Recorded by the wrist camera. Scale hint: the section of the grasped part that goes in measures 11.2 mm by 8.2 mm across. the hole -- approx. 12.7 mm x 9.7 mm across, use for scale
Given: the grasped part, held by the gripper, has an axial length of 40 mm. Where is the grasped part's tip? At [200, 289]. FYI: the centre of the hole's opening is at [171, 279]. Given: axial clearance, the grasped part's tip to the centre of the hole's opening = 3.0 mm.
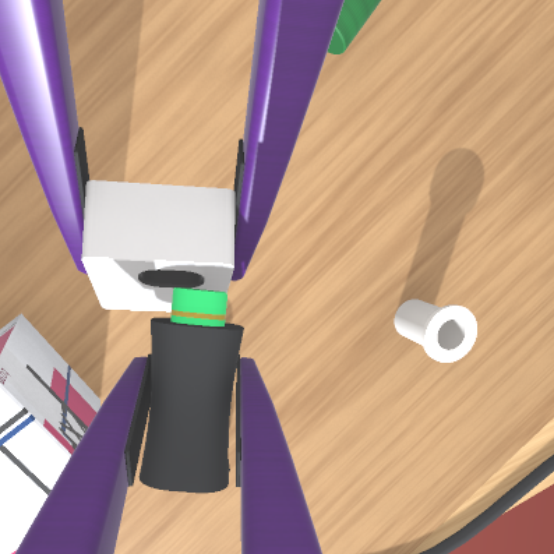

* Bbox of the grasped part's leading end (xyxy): [174, 287, 226, 292]
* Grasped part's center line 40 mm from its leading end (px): [184, 475]
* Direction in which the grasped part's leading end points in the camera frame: [0.10, -0.98, -0.17]
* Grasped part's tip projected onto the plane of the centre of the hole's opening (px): [201, 276]
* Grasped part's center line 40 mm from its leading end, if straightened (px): [196, 488]
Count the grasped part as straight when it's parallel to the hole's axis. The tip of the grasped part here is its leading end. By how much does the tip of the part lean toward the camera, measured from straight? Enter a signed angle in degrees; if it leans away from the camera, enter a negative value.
20°
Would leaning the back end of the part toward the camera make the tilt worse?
No
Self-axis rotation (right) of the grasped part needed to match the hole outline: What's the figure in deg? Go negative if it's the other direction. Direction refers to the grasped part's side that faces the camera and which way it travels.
3
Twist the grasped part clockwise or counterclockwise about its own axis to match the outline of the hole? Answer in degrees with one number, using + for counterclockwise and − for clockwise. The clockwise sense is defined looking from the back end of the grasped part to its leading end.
-3
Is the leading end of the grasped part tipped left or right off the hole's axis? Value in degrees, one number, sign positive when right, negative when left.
3
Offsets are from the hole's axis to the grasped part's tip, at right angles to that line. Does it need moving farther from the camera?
Yes.
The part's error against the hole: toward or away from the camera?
Toward
